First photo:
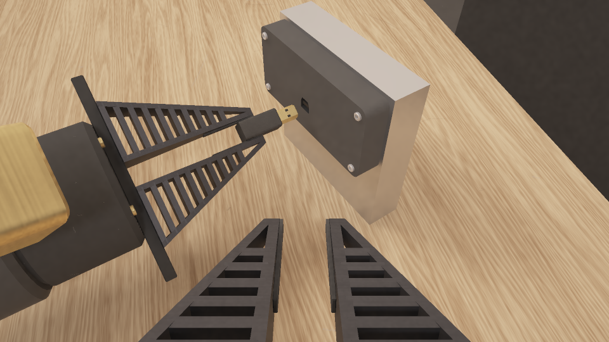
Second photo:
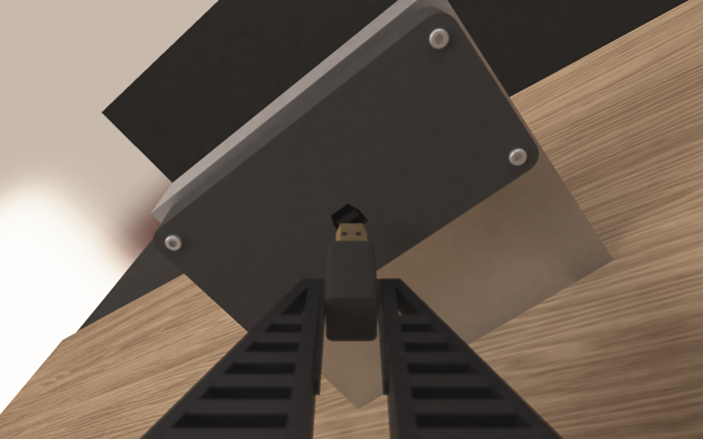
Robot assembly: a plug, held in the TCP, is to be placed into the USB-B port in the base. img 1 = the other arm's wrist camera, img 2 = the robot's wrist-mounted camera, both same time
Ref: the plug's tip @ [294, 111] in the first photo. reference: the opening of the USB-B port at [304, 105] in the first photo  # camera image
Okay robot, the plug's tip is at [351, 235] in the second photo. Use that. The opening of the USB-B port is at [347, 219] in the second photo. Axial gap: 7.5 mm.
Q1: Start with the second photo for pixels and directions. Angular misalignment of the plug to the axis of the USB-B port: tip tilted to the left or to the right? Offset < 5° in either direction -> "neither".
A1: neither

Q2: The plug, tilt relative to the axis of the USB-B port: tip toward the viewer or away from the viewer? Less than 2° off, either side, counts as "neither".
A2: neither

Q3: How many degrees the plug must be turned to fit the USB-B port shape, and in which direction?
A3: 38° counterclockwise

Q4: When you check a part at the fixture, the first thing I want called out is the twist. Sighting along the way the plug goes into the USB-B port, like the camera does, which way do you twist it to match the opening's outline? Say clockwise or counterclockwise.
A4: counterclockwise

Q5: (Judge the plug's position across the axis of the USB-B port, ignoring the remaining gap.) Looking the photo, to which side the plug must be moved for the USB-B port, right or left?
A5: Left

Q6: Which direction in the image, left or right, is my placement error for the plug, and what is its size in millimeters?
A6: Right, 0.8 mm
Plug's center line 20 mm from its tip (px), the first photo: [264, 123]
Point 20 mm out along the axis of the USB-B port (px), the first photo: [276, 117]
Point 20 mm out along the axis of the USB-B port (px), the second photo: [349, 256]
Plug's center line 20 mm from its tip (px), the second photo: [351, 278]
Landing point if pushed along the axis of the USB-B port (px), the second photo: [350, 222]
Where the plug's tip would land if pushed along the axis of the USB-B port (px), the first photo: [305, 106]

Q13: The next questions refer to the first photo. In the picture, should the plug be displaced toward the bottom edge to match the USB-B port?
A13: No

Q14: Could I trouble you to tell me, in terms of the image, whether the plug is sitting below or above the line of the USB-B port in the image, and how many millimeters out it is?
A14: Below, 0.9 mm
